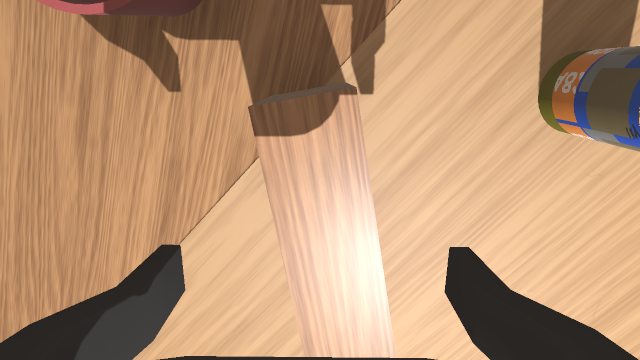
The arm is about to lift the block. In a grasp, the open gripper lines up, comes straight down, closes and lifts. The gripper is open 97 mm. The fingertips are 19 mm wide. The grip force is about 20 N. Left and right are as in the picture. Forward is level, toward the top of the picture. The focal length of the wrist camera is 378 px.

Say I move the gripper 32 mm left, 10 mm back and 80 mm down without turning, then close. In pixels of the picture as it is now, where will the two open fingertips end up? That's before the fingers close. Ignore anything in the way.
[179, 214] and [346, 215]

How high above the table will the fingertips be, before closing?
38 mm

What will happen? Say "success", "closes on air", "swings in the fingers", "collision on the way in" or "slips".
collision on the way in

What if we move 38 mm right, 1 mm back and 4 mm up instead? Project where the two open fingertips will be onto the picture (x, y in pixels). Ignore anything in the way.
[285, 275] and [556, 278]

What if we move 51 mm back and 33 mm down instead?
[217, 329] and [415, 331]

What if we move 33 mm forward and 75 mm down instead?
[226, 143] and [408, 144]

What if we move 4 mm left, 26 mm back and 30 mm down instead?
[202, 286] and [412, 287]

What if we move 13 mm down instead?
[194, 251] and [436, 253]
